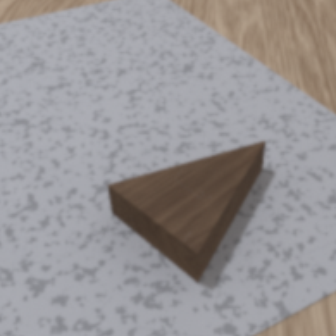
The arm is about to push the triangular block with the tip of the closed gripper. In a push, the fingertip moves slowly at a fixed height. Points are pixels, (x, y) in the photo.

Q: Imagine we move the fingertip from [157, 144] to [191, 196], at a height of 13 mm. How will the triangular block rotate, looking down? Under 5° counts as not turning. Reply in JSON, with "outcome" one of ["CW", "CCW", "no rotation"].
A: {"outcome": "no rotation"}
